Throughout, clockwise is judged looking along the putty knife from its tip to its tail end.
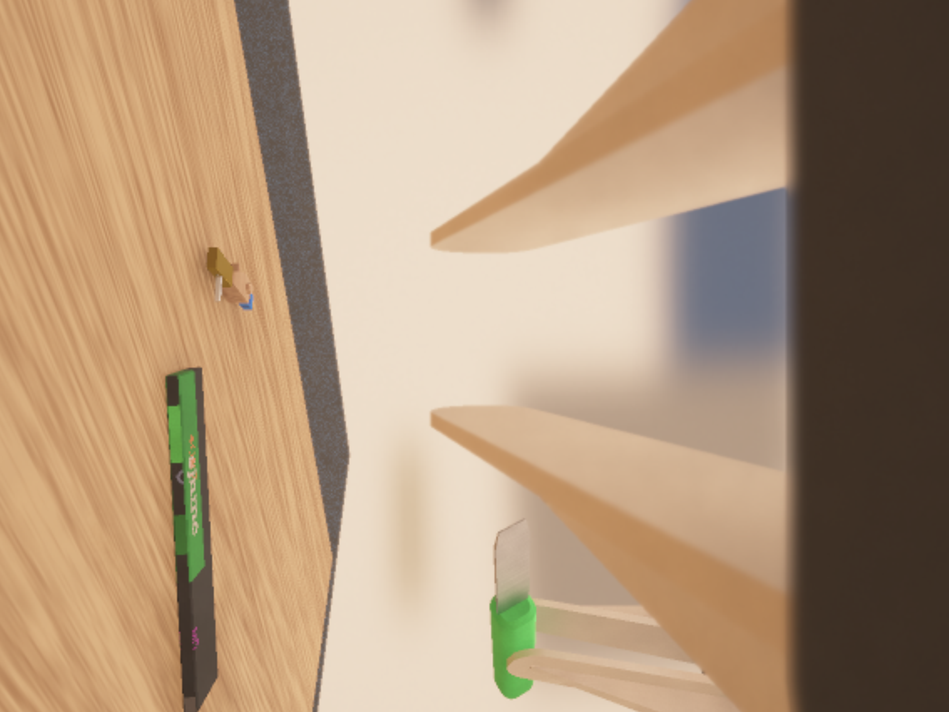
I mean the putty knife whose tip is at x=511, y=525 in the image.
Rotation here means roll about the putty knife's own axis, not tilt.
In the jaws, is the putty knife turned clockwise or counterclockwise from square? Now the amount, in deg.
Counterclockwise, 28°

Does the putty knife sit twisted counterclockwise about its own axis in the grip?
Yes
